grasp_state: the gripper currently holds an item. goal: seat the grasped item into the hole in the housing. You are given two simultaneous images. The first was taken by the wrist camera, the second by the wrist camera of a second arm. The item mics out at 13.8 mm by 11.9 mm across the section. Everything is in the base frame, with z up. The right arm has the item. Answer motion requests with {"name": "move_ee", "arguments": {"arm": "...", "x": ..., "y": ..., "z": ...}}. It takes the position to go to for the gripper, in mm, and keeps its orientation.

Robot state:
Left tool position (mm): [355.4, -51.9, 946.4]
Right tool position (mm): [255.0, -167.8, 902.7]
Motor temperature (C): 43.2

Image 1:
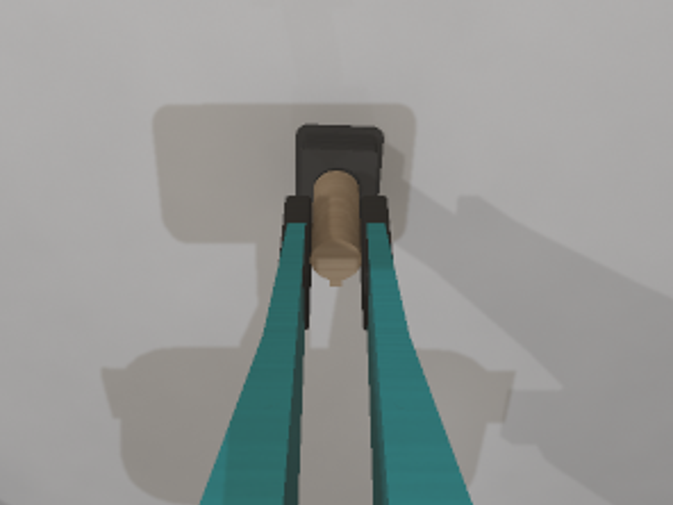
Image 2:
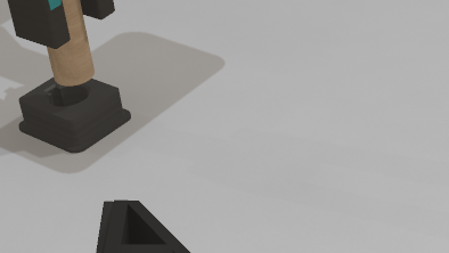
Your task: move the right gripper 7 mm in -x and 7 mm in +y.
{"name": "move_ee", "arguments": {"arm": "right", "x": 248.0, "y": -160.8, "z": 902.7}}

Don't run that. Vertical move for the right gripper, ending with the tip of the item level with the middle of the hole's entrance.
{"name": "move_ee", "arguments": {"arm": "right", "x": 255.0, "y": -167.8, "z": 895.2}}
